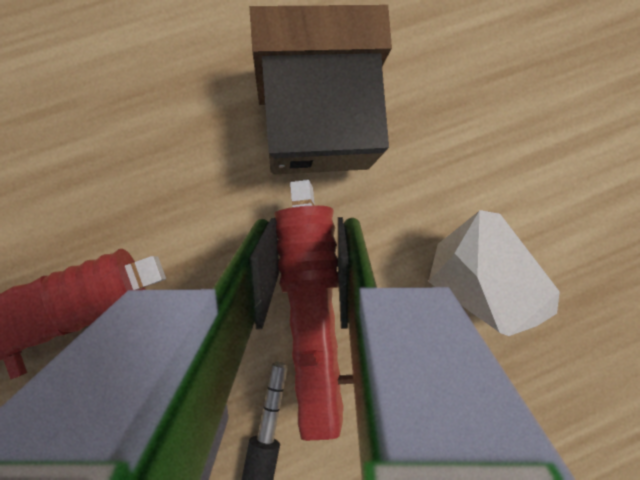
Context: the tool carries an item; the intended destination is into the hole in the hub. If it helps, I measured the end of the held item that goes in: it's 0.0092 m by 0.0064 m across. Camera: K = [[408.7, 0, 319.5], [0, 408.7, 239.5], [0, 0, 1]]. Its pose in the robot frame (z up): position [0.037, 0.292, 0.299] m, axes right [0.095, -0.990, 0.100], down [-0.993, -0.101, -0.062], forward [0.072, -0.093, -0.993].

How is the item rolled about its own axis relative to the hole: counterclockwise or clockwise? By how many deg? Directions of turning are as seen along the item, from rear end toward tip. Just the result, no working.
Counterclockwise, 12 degrees
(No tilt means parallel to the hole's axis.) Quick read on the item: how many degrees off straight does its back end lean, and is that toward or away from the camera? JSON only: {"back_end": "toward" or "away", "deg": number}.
{"back_end": "toward", "deg": 5}
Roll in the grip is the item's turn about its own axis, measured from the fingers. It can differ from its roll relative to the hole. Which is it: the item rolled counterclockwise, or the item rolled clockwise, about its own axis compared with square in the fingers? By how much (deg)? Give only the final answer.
Counterclockwise, 5 degrees
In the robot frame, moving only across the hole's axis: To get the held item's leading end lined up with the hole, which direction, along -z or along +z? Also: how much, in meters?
+z, 0.002 m
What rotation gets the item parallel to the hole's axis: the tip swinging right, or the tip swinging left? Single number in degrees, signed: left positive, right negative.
-1
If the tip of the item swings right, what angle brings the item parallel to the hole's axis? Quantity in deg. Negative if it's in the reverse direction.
1
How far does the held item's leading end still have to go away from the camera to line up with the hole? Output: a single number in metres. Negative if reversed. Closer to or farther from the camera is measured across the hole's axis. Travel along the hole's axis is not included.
-0.002
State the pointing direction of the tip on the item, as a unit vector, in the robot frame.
[0.98, 0.18, -0.08]
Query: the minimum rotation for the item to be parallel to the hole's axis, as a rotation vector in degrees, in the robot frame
[1, -5, 0]
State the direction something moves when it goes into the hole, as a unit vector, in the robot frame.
[0.99, 0.17, 0.00]
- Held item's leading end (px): (301, 184)
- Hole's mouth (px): (301, 164)
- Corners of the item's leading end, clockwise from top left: (290, 182), (308, 180), (312, 186), (295, 188)
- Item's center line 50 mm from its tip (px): (314, 330)
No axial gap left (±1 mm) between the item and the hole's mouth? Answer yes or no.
No
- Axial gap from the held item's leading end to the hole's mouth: 0.007 m
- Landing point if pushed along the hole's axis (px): (300, 166)
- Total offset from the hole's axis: 0.002 m
